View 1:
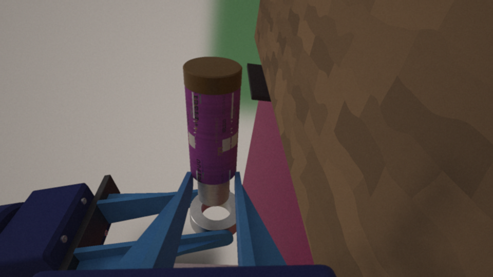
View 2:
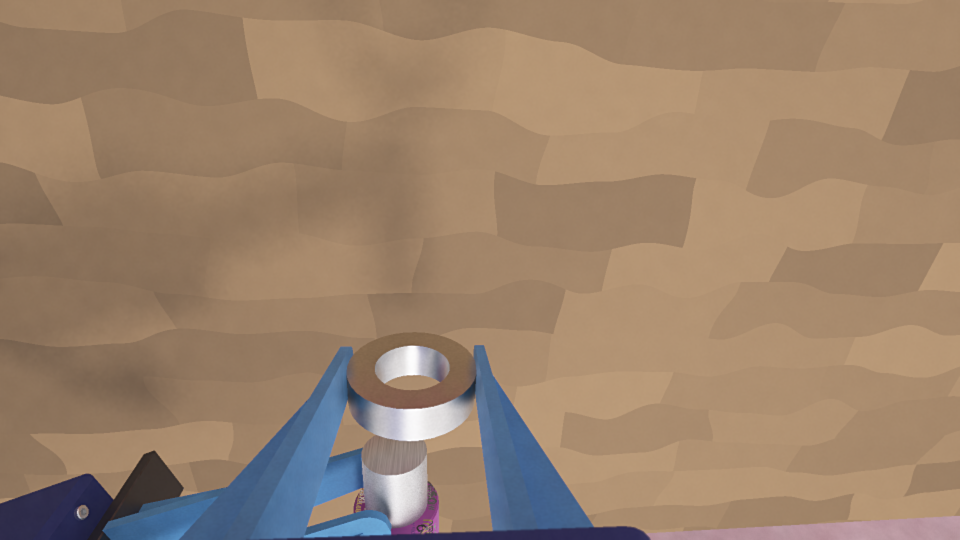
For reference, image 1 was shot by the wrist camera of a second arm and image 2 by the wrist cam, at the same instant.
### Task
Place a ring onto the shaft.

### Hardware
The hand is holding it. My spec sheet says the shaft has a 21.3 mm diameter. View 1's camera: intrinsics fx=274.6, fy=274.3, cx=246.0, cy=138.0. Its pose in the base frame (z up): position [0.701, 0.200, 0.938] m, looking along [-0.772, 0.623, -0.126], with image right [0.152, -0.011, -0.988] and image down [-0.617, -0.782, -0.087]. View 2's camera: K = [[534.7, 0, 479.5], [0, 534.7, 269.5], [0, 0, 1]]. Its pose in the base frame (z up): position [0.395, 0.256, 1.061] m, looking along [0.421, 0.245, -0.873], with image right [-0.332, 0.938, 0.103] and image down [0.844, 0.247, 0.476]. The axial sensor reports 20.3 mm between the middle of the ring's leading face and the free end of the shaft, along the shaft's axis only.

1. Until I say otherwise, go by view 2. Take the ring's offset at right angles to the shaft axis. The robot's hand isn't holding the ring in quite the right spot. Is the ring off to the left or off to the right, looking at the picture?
It's off to the right.
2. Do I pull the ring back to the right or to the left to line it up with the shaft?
left
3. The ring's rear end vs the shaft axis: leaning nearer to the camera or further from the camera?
Nearer
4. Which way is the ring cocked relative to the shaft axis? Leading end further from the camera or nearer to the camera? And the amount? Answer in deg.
2 degrees further
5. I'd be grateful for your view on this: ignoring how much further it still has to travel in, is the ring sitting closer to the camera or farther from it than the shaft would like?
farther
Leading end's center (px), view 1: [216, 207]
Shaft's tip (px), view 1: [213, 194]
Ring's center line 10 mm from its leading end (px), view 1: [216, 216]
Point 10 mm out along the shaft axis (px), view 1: [213, 204]
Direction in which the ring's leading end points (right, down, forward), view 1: [0.09, -0.81, -0.58]
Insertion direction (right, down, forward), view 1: [0.06, -0.83, -0.56]
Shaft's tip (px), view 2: [394, 451]
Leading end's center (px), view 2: [412, 396]
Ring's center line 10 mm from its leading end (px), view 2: [412, 370]
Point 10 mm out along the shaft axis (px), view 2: [393, 427]
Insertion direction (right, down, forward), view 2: [-0.03, 0.91, 0.40]
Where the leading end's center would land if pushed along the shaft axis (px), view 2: [413, 446]
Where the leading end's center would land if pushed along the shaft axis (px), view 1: [216, 188]
